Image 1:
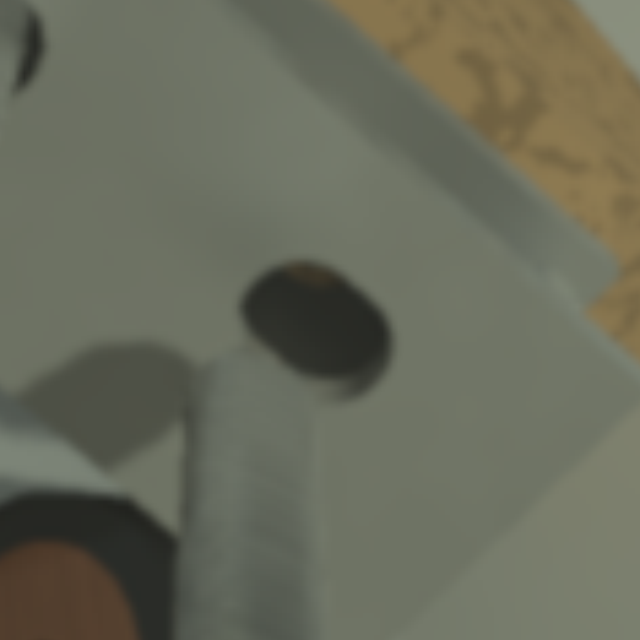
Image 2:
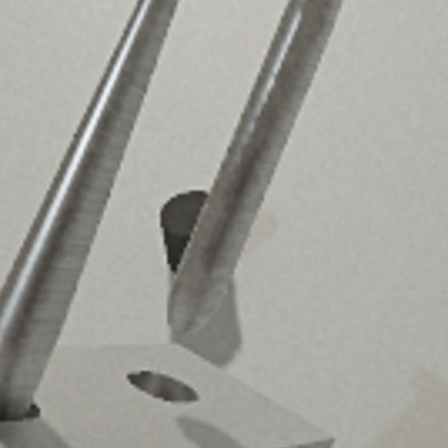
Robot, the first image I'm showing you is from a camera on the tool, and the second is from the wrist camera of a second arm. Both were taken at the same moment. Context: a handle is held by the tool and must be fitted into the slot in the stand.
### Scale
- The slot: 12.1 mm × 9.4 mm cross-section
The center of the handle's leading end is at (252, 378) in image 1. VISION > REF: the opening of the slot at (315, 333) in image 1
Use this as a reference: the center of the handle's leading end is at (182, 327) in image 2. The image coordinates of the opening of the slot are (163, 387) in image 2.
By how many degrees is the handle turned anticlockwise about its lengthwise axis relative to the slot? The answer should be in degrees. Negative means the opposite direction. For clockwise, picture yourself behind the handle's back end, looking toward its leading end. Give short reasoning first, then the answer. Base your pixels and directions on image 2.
Across its leading end, its midline runs from (170, 321) to (195, 333)
Matched to the slot, that would run from (172, 321) to (193, 333)
So it's rolled about 15° anticlockwise
Answer: 15

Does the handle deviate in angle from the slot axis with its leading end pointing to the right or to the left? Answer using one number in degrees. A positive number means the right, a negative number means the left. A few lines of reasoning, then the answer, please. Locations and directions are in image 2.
Leading end at (182, 327)
30 mm back along its center line: (264, 127)
If it were straight, that would be at (265, 127)
The difference has a component of 0.6 px to the left
At about 7.22 px/mm, that's 0.6 / 7.22 = 0.1 mm
Its back end leans asin(0.1 / 30) = 0° that way
Answer: 0

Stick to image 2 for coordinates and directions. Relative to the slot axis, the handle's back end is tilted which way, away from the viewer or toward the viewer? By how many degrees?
away, 1°

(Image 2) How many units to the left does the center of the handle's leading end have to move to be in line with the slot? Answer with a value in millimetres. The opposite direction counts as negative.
-0.7

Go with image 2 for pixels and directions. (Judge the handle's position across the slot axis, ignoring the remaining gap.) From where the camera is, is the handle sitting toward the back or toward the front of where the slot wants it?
front

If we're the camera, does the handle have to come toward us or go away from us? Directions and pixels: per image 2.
away from us
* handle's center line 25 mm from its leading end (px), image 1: (251, 584)
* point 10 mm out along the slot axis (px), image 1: (315, 400)
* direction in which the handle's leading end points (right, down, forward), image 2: [-0.38, 0.93, -0.01]
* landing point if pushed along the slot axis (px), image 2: (154, 394)
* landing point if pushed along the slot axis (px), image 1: (255, 311)
